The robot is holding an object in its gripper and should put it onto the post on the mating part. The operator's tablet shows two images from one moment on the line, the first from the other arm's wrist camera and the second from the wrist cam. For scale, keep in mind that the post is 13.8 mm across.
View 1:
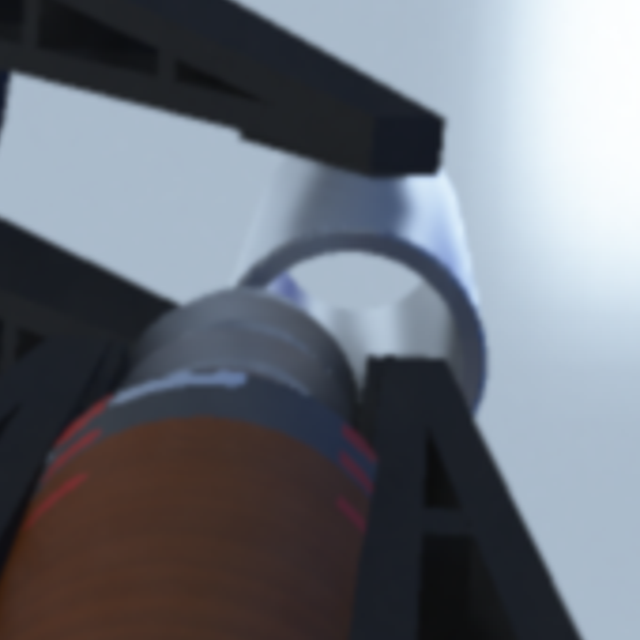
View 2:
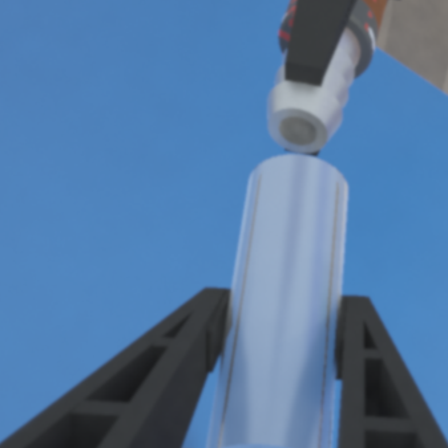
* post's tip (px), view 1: (245, 372)
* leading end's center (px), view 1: (349, 364)
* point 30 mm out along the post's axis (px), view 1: (271, 221)
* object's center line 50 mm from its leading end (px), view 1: (358, 231)
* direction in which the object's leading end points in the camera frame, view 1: [-0.01, 0.18, -0.98]
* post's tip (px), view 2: (297, 131)
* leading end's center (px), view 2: (298, 187)
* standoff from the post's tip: 7 mm
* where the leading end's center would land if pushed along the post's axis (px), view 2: (307, 157)
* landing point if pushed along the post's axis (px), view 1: (347, 408)
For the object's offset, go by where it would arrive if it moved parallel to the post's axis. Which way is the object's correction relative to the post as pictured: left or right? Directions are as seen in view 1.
Left
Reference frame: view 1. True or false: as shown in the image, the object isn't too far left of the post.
True
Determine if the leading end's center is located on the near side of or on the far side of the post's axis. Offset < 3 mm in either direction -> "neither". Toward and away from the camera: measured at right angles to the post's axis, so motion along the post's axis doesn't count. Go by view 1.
neither
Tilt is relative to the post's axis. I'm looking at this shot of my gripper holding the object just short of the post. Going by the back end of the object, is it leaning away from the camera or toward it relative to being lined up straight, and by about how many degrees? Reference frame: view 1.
Away from the camera, 8°
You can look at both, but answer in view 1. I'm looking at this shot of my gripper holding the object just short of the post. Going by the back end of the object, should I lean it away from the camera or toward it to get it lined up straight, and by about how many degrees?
Toward the camera, 8°
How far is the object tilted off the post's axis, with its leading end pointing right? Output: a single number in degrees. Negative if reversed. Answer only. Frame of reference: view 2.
-8
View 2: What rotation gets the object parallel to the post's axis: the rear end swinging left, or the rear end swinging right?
left
